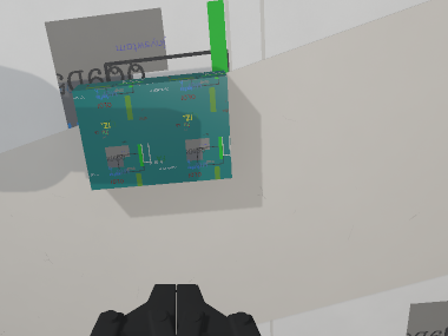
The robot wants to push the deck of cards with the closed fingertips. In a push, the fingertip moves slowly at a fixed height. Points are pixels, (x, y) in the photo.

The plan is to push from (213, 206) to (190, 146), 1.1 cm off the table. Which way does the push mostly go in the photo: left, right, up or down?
up

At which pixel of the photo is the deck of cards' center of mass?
(155, 131)

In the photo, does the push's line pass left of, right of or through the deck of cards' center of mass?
Right of it

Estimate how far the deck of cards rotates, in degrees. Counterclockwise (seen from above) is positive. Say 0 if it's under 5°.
15
